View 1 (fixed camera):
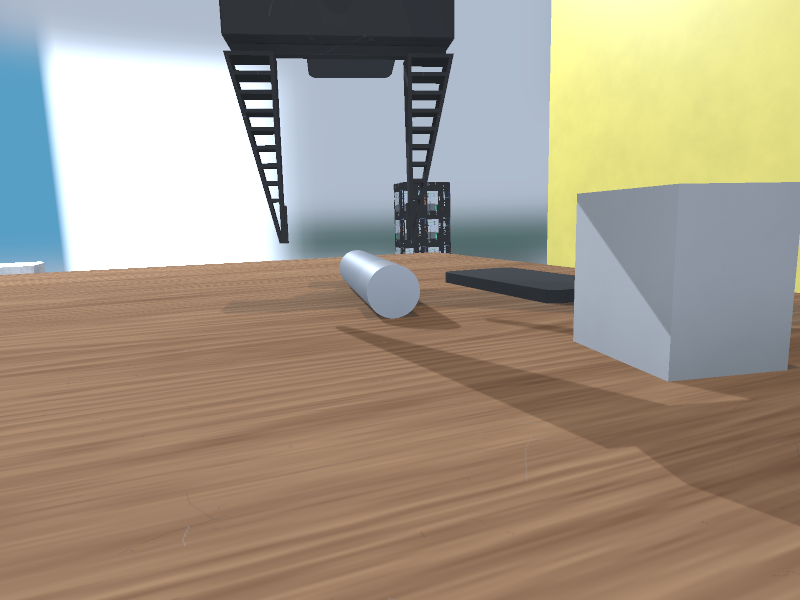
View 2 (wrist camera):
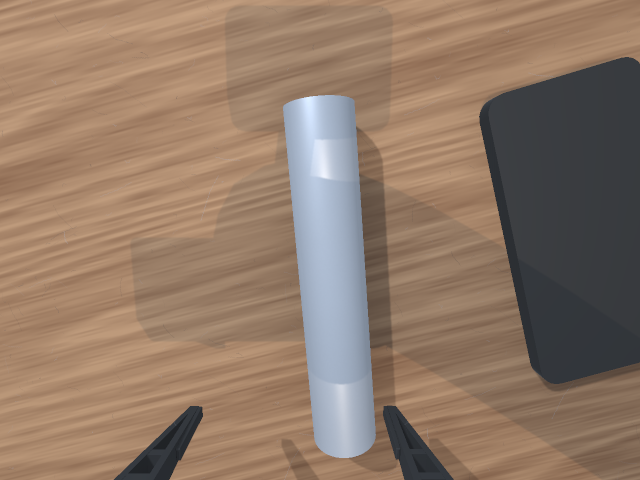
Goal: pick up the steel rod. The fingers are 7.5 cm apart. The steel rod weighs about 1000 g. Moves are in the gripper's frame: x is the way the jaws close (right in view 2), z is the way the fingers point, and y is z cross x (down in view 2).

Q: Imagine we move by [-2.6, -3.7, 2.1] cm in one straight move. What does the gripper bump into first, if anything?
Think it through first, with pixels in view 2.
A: Path of the gripper's tip: [293, 410] to [239, 307]
Height above the table: 4.5 cm to 2.3 cm
After 3.1 cm, a finger hits the steel rod at [343, 348].
Answer: The steel rod
